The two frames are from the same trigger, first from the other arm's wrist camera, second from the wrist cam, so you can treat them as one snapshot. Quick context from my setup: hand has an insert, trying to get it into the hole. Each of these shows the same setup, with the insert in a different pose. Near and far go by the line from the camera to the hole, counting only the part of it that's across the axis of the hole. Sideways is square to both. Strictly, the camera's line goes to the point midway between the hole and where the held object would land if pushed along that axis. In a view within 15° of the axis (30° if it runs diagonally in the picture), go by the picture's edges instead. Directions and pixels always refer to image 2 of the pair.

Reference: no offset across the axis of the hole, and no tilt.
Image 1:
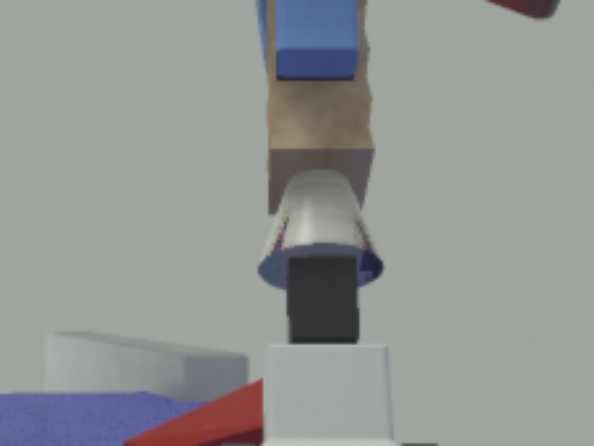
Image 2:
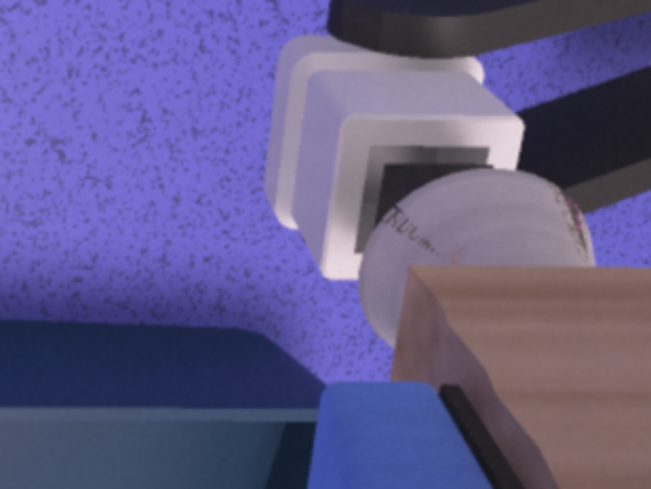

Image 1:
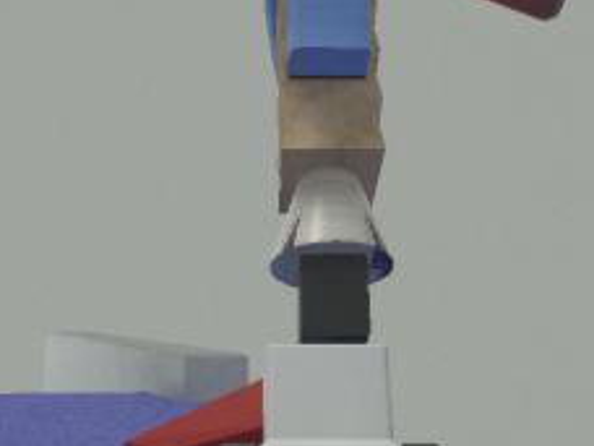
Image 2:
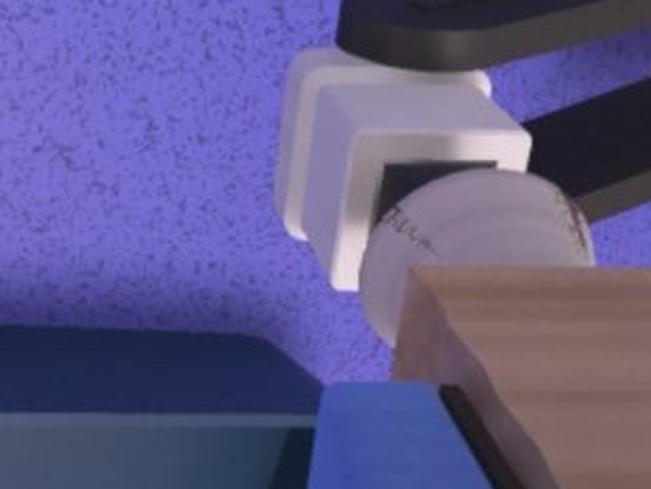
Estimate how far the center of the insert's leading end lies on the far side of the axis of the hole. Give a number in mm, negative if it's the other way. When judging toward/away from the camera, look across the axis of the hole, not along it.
-2.4
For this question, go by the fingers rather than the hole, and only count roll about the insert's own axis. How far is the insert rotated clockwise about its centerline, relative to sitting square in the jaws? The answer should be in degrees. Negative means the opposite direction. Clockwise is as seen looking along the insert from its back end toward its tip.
0
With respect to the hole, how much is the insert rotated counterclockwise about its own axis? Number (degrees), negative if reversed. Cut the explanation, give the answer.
0
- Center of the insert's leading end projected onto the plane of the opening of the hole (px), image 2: [417, 197]
